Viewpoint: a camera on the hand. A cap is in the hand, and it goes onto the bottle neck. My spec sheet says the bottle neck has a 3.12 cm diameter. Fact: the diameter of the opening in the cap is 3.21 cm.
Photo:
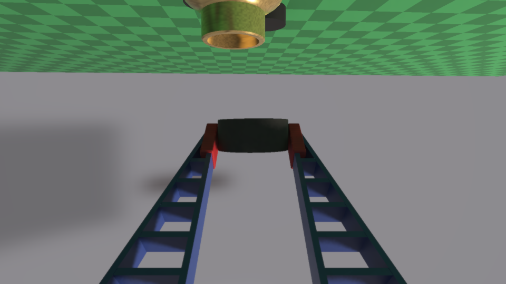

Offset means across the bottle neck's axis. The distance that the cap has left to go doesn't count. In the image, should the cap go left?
Yes
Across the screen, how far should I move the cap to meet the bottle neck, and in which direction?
10 mm to the left
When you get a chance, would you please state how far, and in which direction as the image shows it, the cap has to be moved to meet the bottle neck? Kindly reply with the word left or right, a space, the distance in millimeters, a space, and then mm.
left 10 mm
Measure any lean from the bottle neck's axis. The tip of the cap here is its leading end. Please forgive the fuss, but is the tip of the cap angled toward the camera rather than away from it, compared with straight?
No
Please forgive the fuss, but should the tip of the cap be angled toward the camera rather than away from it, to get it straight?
Yes
